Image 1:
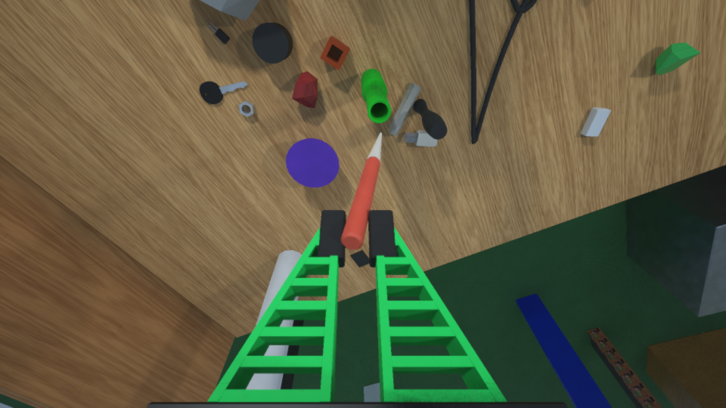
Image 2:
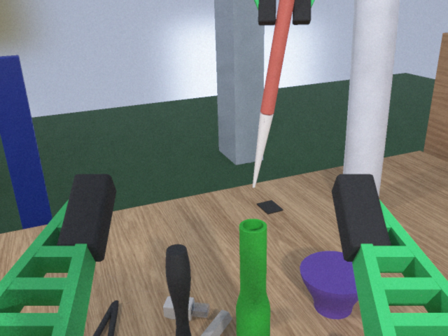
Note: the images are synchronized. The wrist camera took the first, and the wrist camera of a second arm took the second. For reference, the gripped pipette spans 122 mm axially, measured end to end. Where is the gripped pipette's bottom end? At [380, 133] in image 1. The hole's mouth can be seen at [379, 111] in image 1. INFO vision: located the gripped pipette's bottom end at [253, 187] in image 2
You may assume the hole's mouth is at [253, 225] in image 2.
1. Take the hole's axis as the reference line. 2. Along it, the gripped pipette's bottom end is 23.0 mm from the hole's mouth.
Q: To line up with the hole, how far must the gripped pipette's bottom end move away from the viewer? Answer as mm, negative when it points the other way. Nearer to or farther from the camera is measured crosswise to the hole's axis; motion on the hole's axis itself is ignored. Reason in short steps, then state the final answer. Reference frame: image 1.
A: Image 1: tip at [380, 133], hole at [379, 111]
Image 2: tip at [253, 187], hole at [253, 225]
Let g be the gap along the axis, d the offset away from image 1's camera, and s the offset to the right in image 1
s ≈ -2.5 mm
In image 1 it looks 15.0 mm out along the axis: 0.26 g + 0.96 d + 0.02 s = 15.0
In image 2 it looks 24.8 mm out along the axis: 0.86 g + 0.49 d - 0.11 s = 24.8
Solving: g = 23.2 mm, d = 9.4 mm
=> -9.4
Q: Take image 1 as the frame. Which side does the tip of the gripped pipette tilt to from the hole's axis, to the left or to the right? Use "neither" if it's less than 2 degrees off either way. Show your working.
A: Tip at [380, 133]
50 mm back along its center line: [373, 162]
If it were straight, that would be at [387, 162]
The difference has a component of 13.3 px to the left
At about 1.76 px/mm, that's 13.3 / 1.76 = 7.6 mm
Its rear end leans asin(7.6 / 50) = 9° that way, so its tip points to the right
=> right
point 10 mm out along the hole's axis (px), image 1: [380, 115]
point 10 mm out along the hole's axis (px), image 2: [253, 211]
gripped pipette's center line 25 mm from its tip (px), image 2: [259, 152]
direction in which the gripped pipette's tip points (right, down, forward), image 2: [-0.13, 0.91, 0.40]
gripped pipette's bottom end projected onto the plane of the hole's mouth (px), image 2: [253, 217]
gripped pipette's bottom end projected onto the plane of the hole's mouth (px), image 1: [378, 124]
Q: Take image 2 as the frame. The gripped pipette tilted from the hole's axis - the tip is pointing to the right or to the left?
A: left
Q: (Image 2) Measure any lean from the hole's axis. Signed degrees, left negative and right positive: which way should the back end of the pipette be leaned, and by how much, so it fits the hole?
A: -9°
